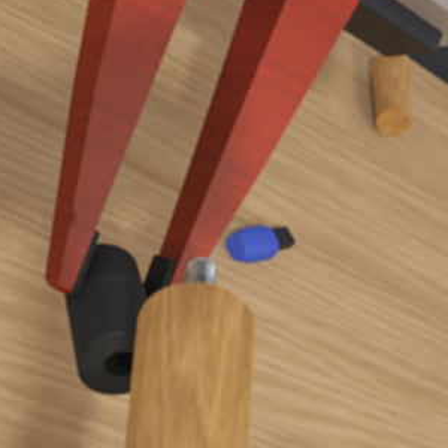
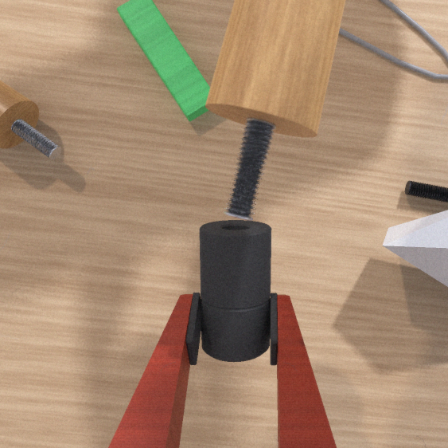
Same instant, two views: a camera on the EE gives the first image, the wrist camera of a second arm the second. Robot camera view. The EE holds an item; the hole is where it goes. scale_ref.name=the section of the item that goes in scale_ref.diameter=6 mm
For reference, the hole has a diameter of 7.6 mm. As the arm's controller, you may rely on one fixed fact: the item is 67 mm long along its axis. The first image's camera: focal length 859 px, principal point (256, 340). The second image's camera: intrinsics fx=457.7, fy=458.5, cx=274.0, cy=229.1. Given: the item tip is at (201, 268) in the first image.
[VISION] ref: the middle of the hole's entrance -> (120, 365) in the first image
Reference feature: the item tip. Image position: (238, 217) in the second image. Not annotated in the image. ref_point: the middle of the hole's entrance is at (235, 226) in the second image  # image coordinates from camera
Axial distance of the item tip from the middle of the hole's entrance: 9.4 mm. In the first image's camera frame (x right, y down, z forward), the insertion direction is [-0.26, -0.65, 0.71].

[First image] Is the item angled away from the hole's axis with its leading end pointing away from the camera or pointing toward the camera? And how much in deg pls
Away, 3 deg
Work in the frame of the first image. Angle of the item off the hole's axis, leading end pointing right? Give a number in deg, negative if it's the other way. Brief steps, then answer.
Leading end at (201, 268)
30 mm back along its center line: (192, 373)
If it were straight, that would be at (240, 371)
The difference has a component of 46.0 px left
At about 5.86 px/mm, that's 46.0 / 5.86 = 7.8 mm
Its tail end leans asin(7.8 / 30) = 15° that way, so its leading end points right
So: +15
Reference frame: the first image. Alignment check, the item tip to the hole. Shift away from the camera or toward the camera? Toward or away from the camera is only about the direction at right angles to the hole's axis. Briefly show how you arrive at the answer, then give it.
The first image: leading end at (201, 268), hole at (120, 365)
The second image: leading end at (238, 217), hole at (235, 226)
Let g be the gap along the axis, d the offset away from the first image's camera, and s the offset to the right in the first image
s ≈ 21.8 mm
In the first image it looks -15.0 mm out along the axis: 0.69 g + 0.73 d - 0.06 s = -15.0
In the second image it looks 1.8 mm out along the axis: 0.98 g + 0.16 d - 0.13 s = 1.8
Solving: g = 9.2 mm, d = -27.5 mm
So: Away
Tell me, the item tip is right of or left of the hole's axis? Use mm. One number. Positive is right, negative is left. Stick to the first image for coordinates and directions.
+21.8
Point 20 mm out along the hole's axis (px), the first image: (135, 429)
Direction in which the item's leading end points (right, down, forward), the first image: [0.00, -0.66, 0.75]
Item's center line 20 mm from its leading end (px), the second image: (263, 113)
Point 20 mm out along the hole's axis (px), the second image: (235, 151)
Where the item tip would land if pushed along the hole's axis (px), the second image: (238, 264)
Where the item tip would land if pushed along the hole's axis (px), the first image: (191, 241)
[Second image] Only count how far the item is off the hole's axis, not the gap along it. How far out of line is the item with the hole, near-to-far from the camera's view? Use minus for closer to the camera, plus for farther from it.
-35.3 mm
